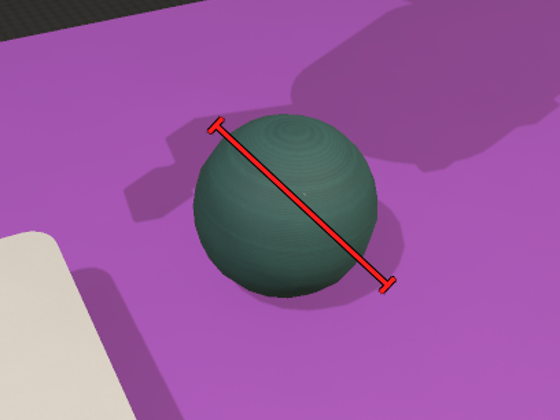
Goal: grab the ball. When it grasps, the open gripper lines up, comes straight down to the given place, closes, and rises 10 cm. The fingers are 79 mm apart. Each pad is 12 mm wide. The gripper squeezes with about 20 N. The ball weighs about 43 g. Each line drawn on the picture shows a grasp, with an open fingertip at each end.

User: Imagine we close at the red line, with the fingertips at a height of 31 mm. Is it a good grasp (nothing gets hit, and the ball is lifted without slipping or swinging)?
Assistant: Yes.
